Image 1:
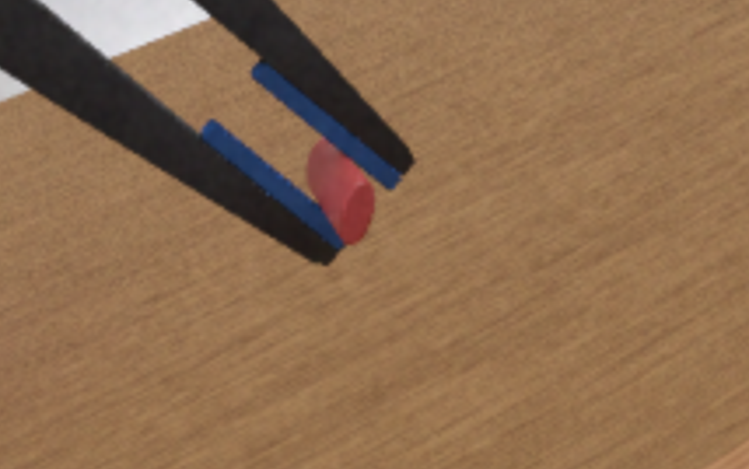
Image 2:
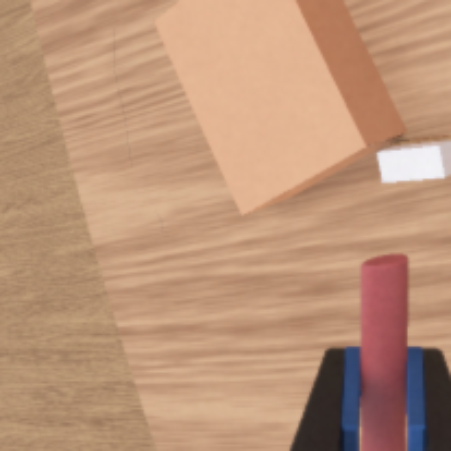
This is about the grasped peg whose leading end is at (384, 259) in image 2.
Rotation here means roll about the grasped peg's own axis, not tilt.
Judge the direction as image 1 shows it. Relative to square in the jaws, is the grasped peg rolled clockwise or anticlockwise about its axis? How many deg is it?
Anticlockwise, 25 degrees
